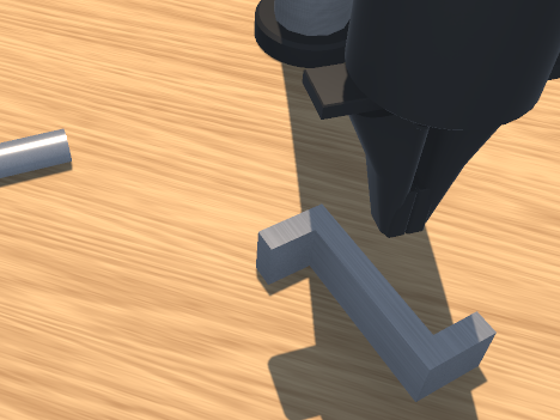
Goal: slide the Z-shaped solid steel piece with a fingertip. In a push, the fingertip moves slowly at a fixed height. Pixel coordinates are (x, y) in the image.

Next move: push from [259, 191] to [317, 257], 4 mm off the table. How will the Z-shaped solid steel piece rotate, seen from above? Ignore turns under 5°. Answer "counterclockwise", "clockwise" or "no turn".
no turn
